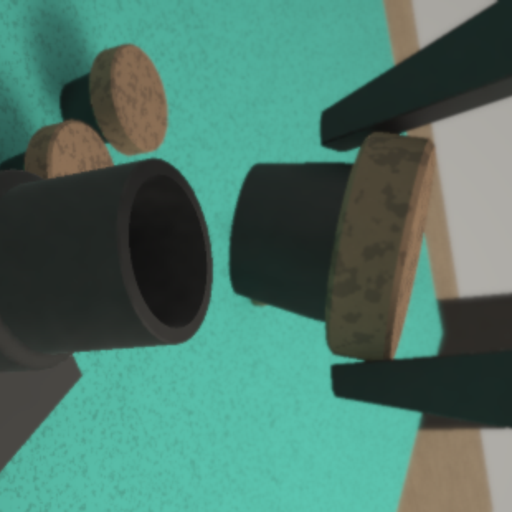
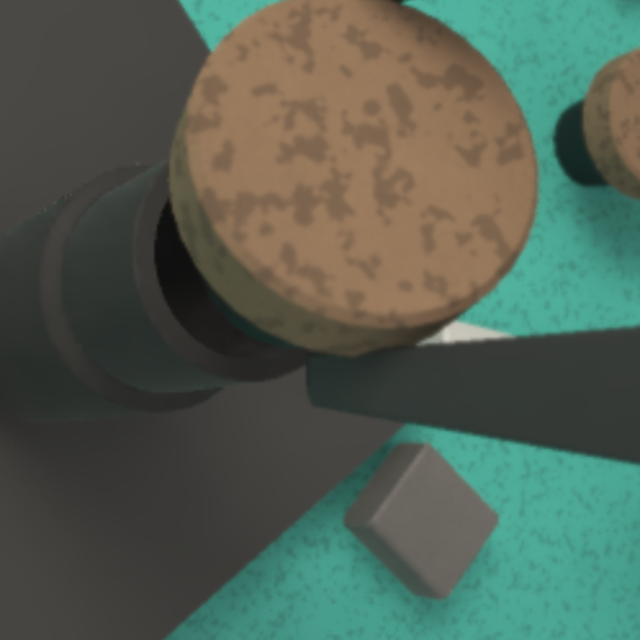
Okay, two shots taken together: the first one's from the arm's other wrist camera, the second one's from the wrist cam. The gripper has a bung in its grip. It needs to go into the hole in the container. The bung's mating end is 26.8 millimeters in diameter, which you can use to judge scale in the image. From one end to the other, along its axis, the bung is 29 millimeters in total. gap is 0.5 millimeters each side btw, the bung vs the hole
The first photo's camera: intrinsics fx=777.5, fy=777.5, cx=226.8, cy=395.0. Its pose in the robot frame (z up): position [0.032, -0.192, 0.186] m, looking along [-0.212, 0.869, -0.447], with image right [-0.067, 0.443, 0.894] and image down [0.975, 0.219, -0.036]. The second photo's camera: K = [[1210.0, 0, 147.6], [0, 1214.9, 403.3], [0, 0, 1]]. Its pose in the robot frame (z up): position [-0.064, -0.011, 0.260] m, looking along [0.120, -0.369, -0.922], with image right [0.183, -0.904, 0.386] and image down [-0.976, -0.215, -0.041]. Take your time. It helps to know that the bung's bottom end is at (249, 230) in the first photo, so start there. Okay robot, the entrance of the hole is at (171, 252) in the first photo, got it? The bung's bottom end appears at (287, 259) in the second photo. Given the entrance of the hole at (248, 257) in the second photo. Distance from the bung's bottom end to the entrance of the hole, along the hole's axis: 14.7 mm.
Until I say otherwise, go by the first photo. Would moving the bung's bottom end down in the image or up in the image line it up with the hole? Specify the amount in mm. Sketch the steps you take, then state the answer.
Leading end at (249, 230), hole at (171, 252)
Gap along the axis ≈ 14.7 mm
Pushed straight in, it lands at (177, 240)
Its miss has a component of 10.6 px up in the image
Scale that way ≈ 5.56 px/mm
Offset = 10.6 / 5.56 = 1.9 mm
=> Down, 1.9 mm
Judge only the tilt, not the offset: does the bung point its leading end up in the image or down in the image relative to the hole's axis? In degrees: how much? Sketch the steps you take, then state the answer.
Leading end at (249, 230)
20 mm back along its center line: (361, 248)
If it were straight, that would be at (359, 214)
The difference has a component of 33.8 px down in the image
At about 6.08 px/mm, that's 33.8 / 6.08 = 5.6 mm
Its tail end leans asin(5.6 / 20) = 16° that way, so its leading end points up in the image
=> Up, 16°
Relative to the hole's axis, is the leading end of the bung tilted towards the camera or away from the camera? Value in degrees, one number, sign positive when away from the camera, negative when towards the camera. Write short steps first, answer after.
If it were straight, the bung would be seen about 66° from end-on
It's seen about 75° from end-on
Its tail end leans 75 - 66 = 9° away from the camera, so its leading end points towards the camera
=> -9
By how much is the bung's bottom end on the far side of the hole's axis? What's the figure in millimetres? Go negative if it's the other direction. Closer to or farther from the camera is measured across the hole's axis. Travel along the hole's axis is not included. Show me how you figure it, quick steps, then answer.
The first photo: leading end at (249, 230), hole at (171, 252)
The second photo: leading end at (287, 259), hole at (248, 257)
Let g be the gap along the axis, d the offset away from the first photo's camera, and s the offset downward in the first photo
s ≈ -1.9 mm
In the first photo it looks 14.2 mm out along the axis: 0.87 g + 0.49 d = 14.2
In the second photo it looks 4.5 mm out along the axis: 0.48 g - 0.87 d + 0.07 s = 4.5
Solving: g = 14.7 mm, d = 2.8 mm
=> 2.8
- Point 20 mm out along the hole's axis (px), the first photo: (272, 238)
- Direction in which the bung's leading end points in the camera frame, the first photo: [-0.95, -0.20, 0.25]
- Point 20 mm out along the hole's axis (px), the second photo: (325, 232)
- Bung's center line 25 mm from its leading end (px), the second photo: (357, 165)
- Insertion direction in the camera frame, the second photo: [-0.39, 0.04, 0.92]
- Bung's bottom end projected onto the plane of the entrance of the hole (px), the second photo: (233, 275)
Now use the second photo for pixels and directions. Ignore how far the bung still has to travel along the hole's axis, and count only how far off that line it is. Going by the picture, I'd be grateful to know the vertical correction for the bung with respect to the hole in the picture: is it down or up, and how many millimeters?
Up, 1.7 mm
